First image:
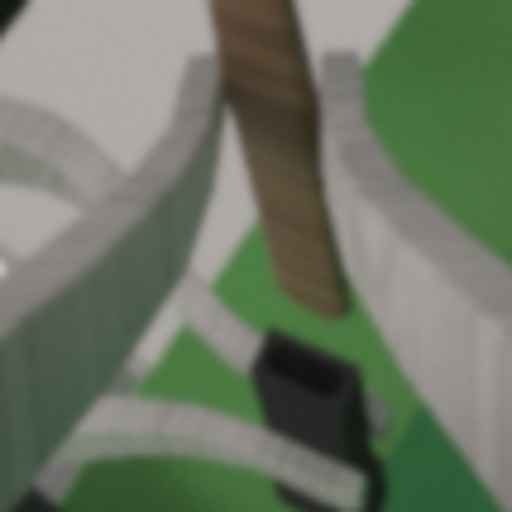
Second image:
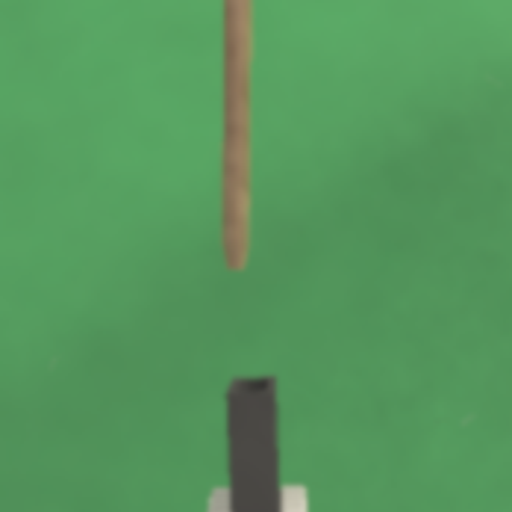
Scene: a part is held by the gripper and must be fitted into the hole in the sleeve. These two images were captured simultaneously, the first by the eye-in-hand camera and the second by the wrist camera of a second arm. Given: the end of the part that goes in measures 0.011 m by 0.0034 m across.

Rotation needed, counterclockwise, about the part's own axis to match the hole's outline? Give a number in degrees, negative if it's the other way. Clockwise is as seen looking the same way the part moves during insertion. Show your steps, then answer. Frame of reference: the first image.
Across its leading end, its midline runs from (294, 294) to (339, 316)
Matched to the hole, that would run from (294, 295) to (339, 315)
So it's rolled about 2° clockwise
Answer: 2
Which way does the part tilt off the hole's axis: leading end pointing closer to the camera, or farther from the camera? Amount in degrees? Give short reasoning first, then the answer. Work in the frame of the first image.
If it were straight, the part would be seen about 26° from end-on
It's seen about 23° from end-on
Its tail end leans 26 - 23 = 3° closer to the camera, so its leading end points farther from the camera
Answer: farther, 3°
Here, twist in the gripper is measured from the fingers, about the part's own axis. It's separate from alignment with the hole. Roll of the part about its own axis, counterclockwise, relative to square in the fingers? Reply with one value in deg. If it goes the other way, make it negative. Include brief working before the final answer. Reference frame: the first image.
Across its leading end, its midline runs from (294, 294) to (339, 316)
Square in the fingers, that would run from (292, 306) to (341, 304)
So it's rolled about 28° clockwise
Answer: -28
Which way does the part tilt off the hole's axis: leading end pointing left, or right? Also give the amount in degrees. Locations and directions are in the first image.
right, 1°
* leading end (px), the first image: (316, 305)
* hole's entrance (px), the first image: (304, 369)
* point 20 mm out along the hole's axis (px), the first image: (289, 303)
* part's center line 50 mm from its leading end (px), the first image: (272, 98)
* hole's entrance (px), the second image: (252, 384)
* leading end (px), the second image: (235, 269)
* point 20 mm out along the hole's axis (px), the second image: (248, 254)
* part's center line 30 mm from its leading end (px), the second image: (237, 71)
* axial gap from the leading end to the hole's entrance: 17.7 mm
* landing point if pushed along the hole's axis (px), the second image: (240, 382)
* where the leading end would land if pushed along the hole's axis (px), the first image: (327, 363)
